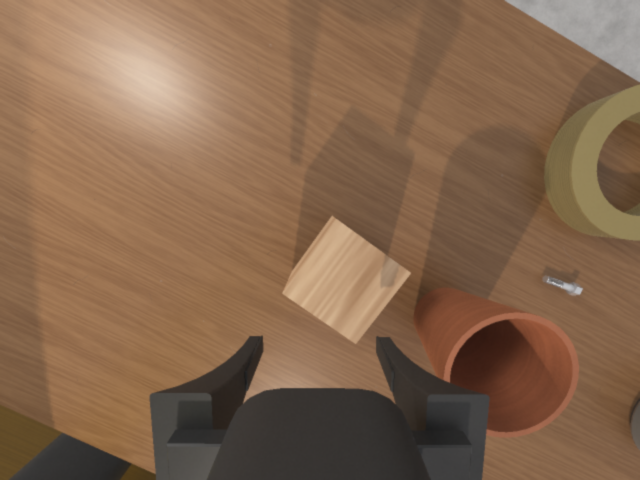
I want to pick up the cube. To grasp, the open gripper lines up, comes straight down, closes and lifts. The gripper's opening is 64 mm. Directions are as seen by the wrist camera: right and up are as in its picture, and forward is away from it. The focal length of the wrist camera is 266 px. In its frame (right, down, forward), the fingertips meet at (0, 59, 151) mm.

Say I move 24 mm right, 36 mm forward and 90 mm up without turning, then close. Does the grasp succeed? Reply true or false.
false

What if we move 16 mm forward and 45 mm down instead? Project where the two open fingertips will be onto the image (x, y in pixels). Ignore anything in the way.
(268, 405) and (370, 406)

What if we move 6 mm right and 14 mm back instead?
(269, 354) and (393, 354)
